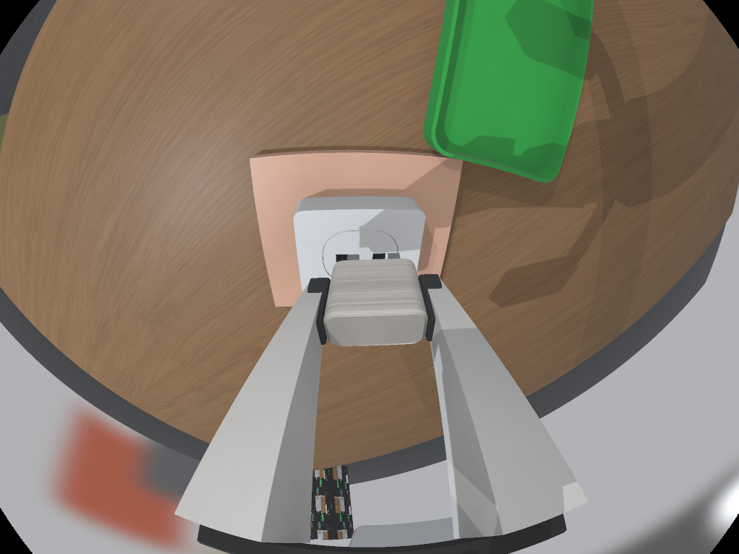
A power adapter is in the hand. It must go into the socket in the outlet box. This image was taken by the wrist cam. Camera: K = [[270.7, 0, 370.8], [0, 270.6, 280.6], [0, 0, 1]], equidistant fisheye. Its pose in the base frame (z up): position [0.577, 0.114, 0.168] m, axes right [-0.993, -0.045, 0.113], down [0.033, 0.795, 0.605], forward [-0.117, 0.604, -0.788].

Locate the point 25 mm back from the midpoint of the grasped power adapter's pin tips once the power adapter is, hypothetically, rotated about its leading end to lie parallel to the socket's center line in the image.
[379, 284]

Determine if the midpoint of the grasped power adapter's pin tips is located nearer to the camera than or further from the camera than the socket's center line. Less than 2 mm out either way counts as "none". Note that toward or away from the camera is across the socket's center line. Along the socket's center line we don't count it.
nearer

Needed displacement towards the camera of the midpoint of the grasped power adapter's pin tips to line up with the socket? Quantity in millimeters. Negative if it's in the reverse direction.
-6.4

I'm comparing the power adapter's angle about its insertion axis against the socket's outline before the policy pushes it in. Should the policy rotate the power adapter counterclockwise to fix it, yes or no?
No.

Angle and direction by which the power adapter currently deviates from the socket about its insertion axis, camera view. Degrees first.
4° counterclockwise

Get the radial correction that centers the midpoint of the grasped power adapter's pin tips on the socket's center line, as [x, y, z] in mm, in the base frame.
[6.0, 7.7, 0.0]

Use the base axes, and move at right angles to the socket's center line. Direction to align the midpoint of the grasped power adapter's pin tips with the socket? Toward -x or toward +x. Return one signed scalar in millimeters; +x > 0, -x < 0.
6.0

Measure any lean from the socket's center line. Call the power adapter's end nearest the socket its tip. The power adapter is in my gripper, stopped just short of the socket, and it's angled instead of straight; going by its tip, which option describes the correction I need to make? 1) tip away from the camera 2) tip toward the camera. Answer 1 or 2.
2

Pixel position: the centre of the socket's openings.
[360, 257]

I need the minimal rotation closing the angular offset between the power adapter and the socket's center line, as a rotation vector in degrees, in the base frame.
[-1, -6, 0]

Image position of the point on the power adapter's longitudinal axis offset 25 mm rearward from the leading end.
[374, 283]

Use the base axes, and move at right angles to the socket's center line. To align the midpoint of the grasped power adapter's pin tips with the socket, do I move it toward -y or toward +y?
+y

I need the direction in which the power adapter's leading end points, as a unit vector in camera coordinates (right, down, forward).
[-0.01, -0.59, 0.81]

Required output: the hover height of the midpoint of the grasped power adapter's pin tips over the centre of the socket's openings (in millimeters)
11.1 mm

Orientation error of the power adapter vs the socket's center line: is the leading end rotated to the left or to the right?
right

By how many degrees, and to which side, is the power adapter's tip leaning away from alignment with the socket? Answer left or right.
6 degrees, right

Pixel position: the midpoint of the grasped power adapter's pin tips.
[373, 256]

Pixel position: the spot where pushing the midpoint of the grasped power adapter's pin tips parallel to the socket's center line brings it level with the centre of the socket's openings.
[371, 246]
